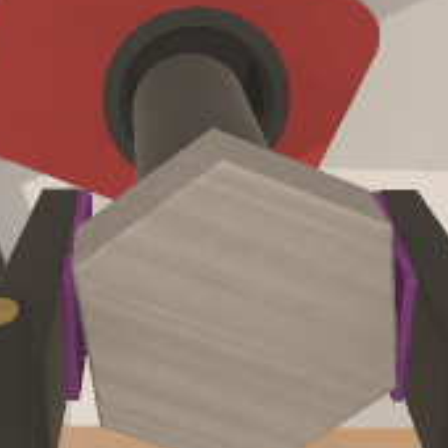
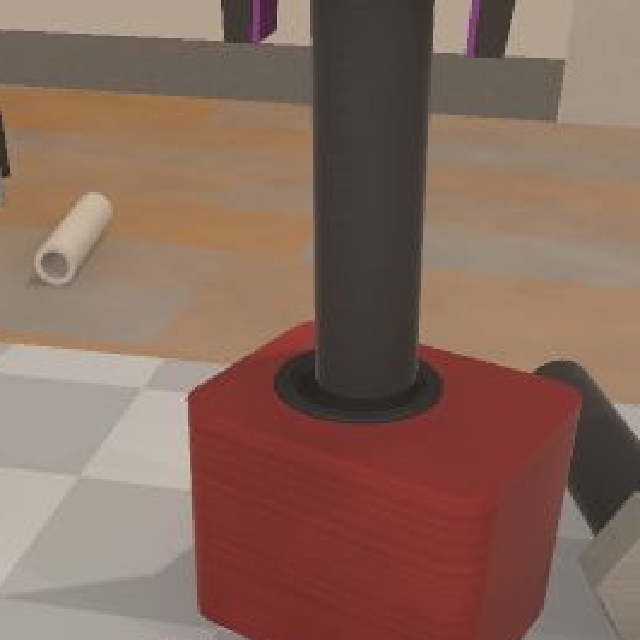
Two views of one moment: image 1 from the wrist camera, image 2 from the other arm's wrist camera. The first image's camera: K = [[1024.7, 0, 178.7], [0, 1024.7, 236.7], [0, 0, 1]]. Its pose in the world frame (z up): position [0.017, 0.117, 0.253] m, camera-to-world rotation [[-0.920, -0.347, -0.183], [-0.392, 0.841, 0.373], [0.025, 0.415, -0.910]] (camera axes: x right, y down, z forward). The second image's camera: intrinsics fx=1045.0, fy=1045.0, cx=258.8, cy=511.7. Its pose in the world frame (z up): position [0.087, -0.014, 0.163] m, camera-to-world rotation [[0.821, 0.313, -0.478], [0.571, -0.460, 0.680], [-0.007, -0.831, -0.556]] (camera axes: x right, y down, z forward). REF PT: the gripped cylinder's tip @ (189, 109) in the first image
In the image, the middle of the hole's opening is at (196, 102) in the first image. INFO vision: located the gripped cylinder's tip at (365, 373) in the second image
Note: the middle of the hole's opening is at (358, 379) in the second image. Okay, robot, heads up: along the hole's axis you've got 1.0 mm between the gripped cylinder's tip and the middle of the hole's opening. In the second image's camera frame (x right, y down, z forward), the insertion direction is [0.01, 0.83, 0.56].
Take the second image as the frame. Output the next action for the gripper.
It's lined up and straight, so slide it straight in.

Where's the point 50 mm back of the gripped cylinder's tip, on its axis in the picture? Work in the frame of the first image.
(210, 197)

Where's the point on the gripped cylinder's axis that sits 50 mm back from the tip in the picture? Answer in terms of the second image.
(369, 143)

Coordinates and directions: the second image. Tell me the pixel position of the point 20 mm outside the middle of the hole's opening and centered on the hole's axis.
(362, 293)

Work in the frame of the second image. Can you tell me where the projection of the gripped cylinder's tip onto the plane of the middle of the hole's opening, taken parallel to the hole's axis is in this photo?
(365, 377)

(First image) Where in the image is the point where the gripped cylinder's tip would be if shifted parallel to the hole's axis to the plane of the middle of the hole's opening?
(189, 107)
